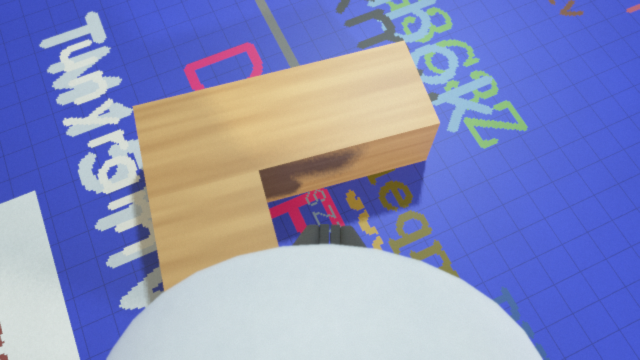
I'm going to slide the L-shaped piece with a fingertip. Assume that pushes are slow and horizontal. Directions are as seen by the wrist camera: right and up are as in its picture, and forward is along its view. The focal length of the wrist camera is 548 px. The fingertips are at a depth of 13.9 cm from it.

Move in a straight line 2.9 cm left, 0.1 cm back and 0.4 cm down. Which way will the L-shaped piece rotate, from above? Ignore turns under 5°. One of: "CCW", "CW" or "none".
CW
